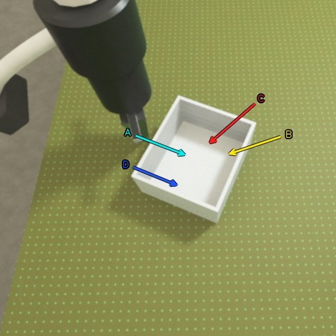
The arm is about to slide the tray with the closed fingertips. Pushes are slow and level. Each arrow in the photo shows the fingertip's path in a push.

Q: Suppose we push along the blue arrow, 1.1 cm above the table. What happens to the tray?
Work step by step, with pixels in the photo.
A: The push goes from (133, 167) to (176, 184).
In the photo, it goes mostly right.
The center of mass is at (197, 160).
The push's line passes below the center of mass.
Pushing right, below the center of mass, turns it counterclockwise.
Answer: It slides, and turns counterclockwise by about 30° (seen from above).
